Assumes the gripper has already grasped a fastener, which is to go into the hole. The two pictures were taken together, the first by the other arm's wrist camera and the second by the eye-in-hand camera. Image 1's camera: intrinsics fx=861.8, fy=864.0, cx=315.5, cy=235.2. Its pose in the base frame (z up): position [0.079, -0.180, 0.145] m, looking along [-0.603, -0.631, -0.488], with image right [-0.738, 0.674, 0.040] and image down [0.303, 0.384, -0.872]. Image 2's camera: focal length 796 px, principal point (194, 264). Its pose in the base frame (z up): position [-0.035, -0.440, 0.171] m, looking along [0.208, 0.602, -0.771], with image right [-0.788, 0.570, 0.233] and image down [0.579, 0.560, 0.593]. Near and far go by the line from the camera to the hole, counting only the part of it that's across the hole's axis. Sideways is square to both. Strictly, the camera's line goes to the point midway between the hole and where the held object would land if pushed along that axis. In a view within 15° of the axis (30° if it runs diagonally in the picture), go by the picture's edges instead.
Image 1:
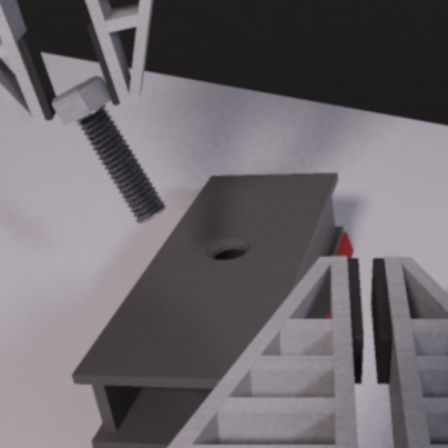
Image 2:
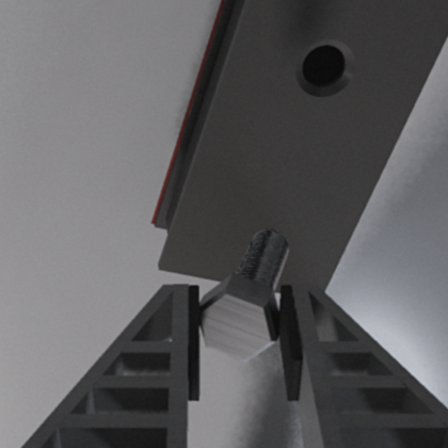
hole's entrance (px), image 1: (228, 249)
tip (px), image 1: (152, 215)
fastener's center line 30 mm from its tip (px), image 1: (83, 102)
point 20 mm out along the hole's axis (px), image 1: (216, 183)
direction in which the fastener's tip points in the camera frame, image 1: [0.46, 0.84, 0.31]
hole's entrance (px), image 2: (325, 68)
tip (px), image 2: (270, 245)
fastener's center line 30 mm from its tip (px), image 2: (239, 317)
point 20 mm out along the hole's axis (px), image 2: (349, 108)
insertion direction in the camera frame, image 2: [-0.09, -0.57, 0.82]
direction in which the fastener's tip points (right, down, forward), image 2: [0.26, -0.42, 0.87]
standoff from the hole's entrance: 25.7 mm
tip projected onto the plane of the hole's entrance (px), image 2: (251, 183)
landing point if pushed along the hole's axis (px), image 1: (172, 307)
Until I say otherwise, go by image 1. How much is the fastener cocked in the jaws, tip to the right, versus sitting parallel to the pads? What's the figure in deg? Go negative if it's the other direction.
15
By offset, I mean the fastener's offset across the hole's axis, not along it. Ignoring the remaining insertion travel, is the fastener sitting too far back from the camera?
No.
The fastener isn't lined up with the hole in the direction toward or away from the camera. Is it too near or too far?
Too near
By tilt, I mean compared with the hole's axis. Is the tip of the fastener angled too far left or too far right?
Too far right
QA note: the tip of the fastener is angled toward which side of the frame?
Right
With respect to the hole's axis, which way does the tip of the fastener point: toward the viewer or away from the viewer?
toward
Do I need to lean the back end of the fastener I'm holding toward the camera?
Yes.
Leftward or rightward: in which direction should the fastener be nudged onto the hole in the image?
Rightward
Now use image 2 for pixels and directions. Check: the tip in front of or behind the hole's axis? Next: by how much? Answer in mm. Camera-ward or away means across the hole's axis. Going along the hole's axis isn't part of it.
behind, 18.2 mm
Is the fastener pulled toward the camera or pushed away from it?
pushed
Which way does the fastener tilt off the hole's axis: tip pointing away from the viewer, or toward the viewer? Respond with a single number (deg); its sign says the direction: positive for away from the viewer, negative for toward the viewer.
17
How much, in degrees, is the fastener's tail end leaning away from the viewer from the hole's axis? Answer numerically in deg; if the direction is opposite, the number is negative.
-17
